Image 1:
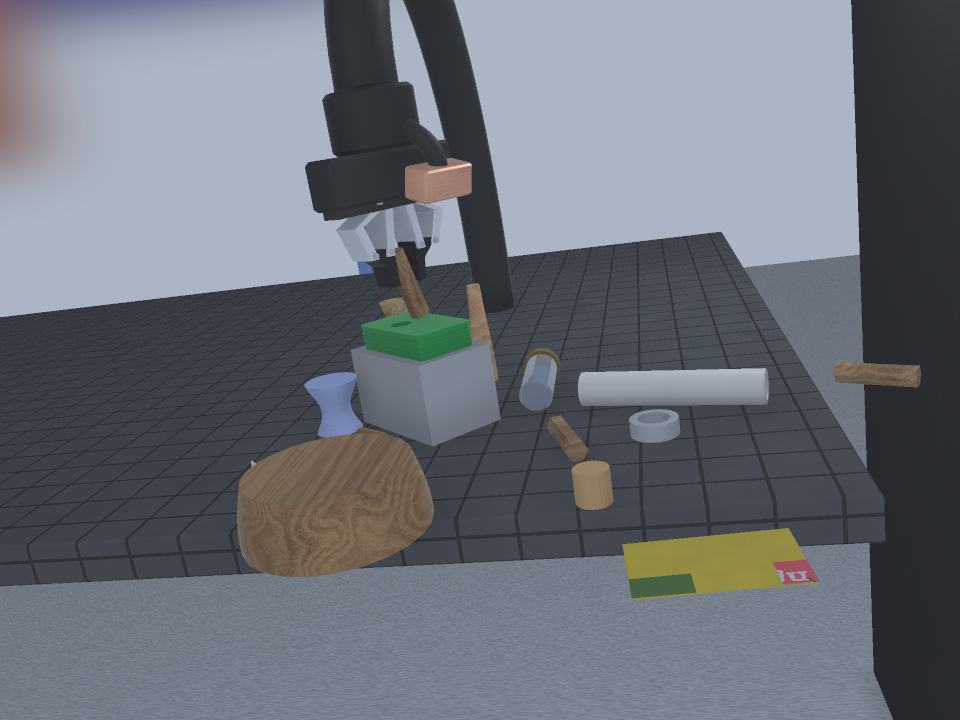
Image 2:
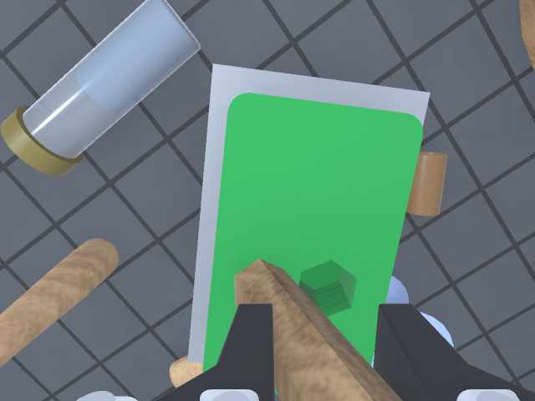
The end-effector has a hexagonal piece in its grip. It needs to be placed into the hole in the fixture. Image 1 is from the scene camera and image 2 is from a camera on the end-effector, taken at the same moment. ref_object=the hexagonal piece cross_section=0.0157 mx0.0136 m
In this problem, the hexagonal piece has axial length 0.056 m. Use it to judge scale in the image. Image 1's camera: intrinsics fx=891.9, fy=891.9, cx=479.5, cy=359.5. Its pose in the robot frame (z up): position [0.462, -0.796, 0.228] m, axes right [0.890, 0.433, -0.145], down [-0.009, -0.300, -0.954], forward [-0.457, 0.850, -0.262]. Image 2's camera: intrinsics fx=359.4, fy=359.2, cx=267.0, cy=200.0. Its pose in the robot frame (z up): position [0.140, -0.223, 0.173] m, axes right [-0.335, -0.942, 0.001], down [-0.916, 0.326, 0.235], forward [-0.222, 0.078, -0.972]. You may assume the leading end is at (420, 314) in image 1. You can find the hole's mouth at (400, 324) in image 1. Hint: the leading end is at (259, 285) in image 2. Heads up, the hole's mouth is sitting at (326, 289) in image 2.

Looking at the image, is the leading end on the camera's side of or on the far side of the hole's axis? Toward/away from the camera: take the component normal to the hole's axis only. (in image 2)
Camera's side
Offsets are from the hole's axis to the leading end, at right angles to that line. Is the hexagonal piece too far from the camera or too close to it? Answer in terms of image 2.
Too close to the camera, by 5.9 mm.
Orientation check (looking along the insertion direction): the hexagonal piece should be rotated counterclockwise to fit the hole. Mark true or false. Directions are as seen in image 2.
False
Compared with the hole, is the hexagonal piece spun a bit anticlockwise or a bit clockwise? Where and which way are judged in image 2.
anticlockwise
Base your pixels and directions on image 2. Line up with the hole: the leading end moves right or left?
Right
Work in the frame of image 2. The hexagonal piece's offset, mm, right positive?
-18.0 mm
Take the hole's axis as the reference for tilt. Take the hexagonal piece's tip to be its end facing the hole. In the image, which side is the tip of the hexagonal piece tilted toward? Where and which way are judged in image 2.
Left
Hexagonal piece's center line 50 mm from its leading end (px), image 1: (396, 258)
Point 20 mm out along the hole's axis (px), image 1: (396, 299)
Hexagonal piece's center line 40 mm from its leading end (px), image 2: (328, 389)
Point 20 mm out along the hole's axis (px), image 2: (340, 332)
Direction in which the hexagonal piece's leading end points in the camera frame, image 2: [-0.31, -0.21, 0.93]
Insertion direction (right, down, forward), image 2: [0.00, -0.24, 0.97]
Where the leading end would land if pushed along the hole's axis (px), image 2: (259, 279)
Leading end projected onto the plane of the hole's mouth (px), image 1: (421, 318)
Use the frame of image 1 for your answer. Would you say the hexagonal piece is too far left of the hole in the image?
No
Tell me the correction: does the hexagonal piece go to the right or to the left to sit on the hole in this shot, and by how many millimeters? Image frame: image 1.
To the left, 16.6 millimeters
